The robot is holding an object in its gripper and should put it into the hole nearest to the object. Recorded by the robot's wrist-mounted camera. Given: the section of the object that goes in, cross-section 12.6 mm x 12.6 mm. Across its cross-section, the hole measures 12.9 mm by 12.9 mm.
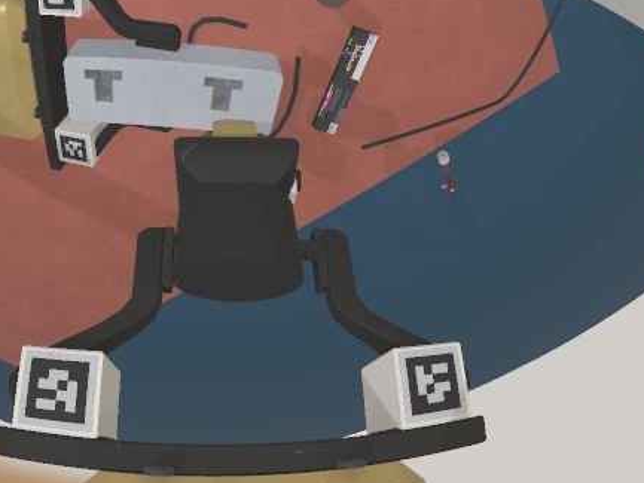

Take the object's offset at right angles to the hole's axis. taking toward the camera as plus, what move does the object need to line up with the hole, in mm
+3.7 mm
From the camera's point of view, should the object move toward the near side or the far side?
Toward the near side.
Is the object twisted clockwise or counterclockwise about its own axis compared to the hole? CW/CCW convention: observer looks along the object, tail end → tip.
Counterclockwise
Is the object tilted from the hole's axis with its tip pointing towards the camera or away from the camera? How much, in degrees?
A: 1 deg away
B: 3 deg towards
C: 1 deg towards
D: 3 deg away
D
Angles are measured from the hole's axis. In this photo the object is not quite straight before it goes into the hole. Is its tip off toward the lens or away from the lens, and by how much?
Away from the lens, 3°
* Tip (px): (233, 127)
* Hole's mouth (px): (222, 95)
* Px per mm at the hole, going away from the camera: 2.5
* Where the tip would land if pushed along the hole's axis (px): (231, 104)
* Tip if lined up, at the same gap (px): (222, 118)
